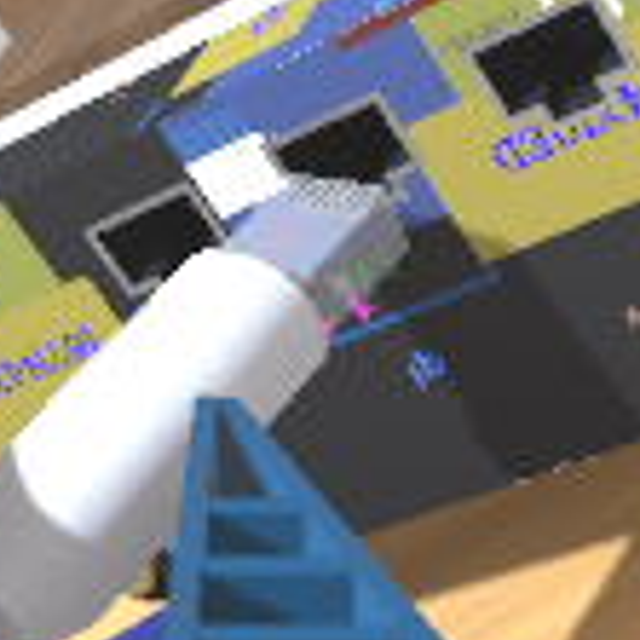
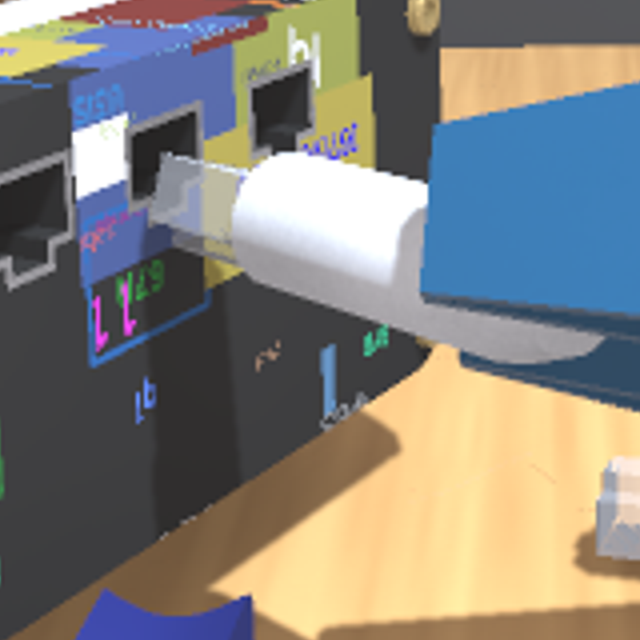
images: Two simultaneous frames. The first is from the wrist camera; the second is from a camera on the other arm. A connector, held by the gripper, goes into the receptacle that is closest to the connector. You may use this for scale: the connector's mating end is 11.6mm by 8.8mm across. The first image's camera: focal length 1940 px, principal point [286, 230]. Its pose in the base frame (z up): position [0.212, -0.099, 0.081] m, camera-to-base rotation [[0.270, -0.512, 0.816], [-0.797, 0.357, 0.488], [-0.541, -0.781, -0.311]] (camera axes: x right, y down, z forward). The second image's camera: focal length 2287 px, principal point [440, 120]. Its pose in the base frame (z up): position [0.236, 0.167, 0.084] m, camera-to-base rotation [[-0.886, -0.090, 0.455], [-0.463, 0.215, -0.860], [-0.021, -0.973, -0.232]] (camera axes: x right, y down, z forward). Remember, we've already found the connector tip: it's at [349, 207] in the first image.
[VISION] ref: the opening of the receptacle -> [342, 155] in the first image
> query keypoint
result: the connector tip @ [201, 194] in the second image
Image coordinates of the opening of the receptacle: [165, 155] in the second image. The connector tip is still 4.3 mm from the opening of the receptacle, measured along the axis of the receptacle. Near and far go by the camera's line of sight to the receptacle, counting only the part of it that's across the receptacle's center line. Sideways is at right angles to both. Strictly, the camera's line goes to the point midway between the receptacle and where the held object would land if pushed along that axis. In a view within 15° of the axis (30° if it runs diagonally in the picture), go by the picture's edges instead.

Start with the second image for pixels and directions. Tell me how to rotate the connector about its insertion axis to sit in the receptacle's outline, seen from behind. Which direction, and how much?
Counterclockwise, 19 degrees

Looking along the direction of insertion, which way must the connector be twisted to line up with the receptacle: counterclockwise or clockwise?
counterclockwise

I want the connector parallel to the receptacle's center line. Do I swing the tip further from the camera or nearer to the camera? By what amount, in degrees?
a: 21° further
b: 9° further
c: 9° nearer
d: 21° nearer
d

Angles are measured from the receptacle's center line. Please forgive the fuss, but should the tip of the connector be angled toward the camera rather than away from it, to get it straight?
Yes

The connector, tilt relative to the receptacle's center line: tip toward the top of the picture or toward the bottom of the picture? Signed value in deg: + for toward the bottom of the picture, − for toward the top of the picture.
-5

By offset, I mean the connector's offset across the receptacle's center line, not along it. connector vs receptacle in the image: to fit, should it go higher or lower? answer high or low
high

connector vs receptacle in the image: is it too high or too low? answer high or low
low

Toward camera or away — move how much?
0.9 mm toward the camera.
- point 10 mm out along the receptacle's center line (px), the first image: [314, 208]
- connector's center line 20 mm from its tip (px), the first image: [225, 343]
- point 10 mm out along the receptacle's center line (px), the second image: [249, 165]
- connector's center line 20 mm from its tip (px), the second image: [324, 230]
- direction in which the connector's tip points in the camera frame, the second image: [-0.65, -0.14, 0.74]
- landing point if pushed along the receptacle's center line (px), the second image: [166, 189]
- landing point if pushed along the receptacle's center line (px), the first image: [360, 185]

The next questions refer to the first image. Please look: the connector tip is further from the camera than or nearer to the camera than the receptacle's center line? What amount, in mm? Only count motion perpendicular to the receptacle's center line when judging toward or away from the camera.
2.1 mm further

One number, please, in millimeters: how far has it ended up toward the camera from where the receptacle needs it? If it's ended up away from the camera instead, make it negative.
-2.1 mm
